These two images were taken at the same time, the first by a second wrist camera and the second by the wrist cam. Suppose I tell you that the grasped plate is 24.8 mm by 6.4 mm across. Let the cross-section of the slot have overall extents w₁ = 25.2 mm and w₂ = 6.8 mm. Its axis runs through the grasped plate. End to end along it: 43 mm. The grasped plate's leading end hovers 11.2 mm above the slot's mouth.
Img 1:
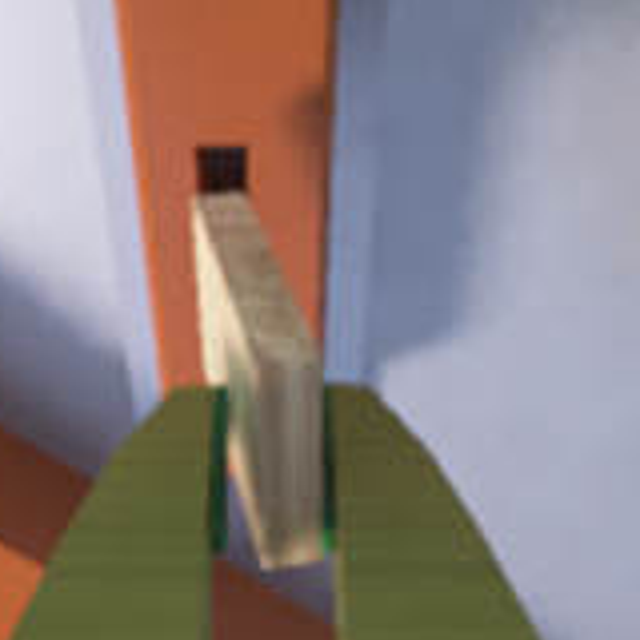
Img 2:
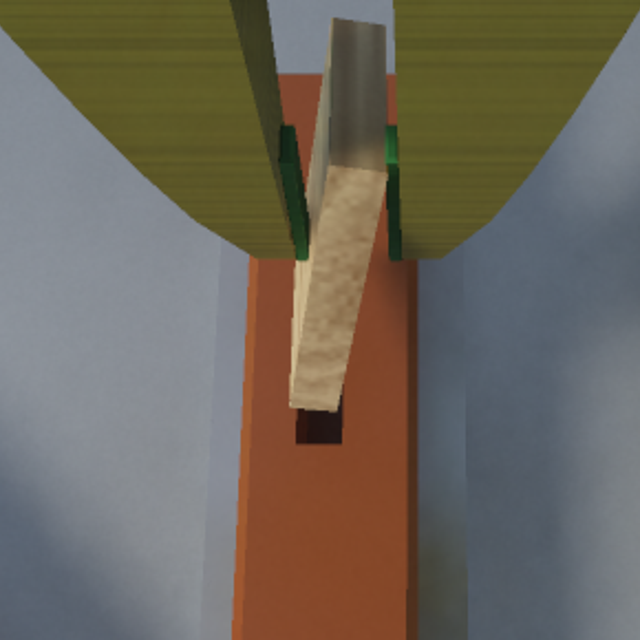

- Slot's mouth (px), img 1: (224,225)
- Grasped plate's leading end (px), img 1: (223,284)
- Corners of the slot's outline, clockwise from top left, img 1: (193,145), (247,144), (251,296), (204,297)
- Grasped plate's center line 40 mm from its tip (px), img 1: (285,453)
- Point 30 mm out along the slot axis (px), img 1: (219,379)
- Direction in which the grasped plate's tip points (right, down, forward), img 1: [-0.21, -0.56, 0.80]
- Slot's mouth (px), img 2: (320,366)
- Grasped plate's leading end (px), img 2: (314,339)
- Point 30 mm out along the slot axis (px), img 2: (302,265)
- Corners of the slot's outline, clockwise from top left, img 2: (300,290), (345,290), (342,445), (295,445)
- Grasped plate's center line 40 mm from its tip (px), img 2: (355,113)
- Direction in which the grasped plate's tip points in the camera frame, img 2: [-0.18, 0.51, 0.84]
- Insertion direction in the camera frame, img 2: [0.00, 0.30, 0.95]
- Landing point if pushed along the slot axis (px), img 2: (320,372)
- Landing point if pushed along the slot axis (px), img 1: (225,232)

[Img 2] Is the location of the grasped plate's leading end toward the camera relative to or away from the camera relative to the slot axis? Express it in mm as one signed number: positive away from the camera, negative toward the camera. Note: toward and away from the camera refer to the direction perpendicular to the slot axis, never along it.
-1

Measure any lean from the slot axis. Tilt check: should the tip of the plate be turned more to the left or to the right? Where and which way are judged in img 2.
right

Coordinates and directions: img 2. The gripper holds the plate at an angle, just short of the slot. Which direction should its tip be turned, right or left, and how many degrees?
Right, 13 degrees

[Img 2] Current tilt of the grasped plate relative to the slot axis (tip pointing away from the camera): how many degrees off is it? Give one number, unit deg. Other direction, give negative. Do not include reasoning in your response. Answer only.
-12

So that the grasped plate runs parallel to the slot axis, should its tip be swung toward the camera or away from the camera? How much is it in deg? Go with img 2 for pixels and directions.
Away, 12°

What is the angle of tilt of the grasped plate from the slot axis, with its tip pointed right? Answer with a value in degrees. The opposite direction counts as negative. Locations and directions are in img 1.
-10
